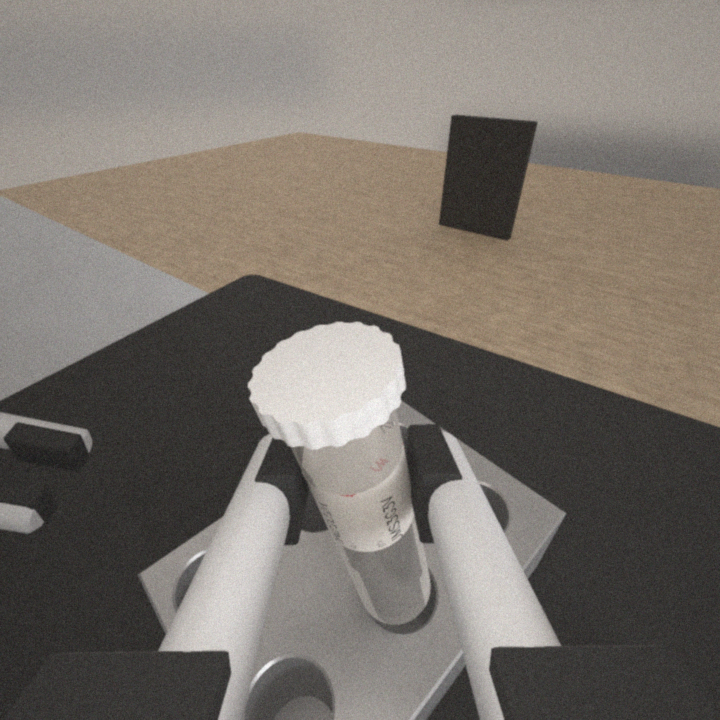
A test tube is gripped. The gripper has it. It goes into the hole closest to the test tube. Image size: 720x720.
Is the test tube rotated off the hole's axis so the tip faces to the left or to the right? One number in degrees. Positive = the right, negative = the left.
10.6
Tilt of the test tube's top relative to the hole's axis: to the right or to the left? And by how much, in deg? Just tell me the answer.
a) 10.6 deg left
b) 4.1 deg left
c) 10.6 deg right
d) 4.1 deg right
a
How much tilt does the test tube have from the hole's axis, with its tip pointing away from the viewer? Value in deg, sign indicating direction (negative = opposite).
2.5
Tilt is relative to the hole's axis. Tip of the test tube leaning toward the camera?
No
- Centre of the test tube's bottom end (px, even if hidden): (394, 585)
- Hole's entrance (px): (399, 590)
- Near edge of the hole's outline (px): (395, 630)
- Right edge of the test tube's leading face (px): (426, 589)
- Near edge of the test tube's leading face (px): (390, 621)
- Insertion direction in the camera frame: [0.00, 0.79, 0.61]
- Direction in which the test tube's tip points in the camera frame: [0.19, 0.77, 0.61]
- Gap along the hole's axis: 4.2 mm
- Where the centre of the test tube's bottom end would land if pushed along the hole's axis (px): (394, 590)
